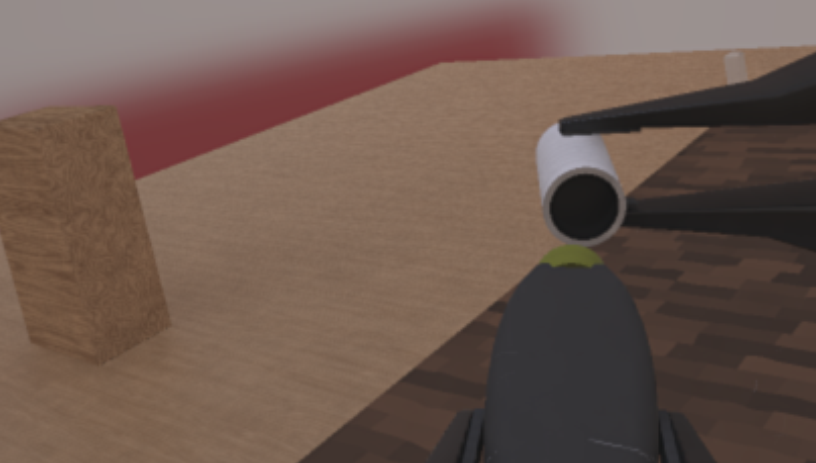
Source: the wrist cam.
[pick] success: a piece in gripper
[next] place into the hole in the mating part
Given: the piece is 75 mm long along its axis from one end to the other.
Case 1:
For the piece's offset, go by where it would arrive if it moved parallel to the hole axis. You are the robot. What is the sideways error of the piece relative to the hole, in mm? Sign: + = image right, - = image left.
-5.9 mm
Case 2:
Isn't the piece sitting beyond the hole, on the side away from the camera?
Yes
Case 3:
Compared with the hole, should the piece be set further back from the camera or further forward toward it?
Further forward
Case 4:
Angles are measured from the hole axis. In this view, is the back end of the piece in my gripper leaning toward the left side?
Yes
